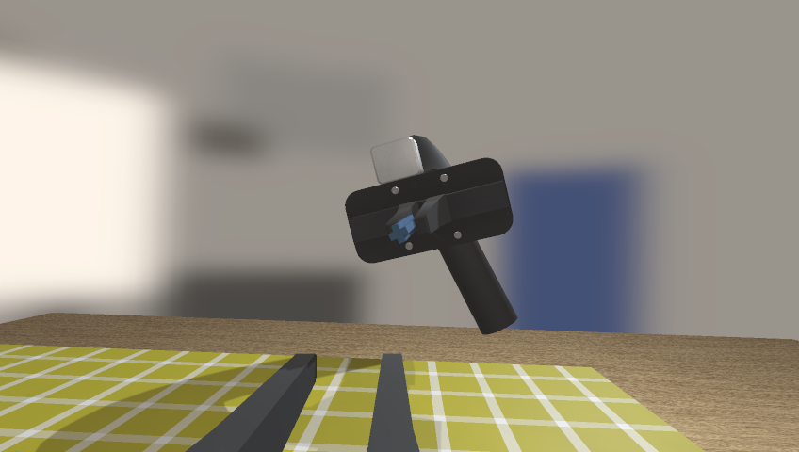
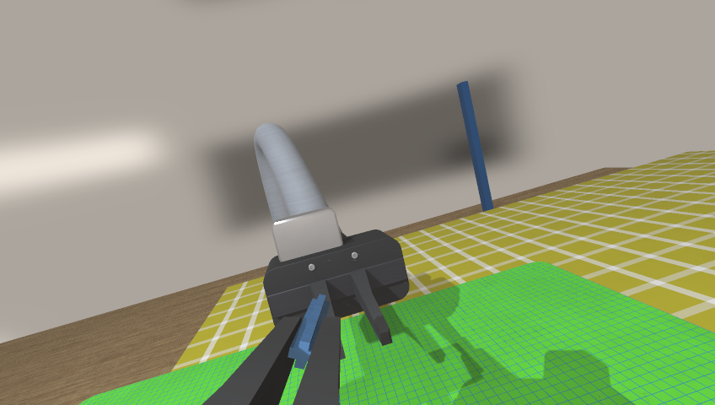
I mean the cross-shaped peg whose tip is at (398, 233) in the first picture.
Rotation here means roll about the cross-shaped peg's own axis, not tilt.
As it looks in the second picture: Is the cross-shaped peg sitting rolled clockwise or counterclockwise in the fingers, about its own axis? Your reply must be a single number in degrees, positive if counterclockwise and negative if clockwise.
-13

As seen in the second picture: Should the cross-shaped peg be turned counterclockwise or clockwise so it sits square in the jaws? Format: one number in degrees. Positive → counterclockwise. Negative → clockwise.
13

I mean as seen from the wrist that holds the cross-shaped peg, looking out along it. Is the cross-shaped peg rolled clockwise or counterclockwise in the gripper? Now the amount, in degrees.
Clockwise, 13°

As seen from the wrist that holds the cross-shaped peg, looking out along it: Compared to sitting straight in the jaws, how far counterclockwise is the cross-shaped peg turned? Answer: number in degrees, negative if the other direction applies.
-13
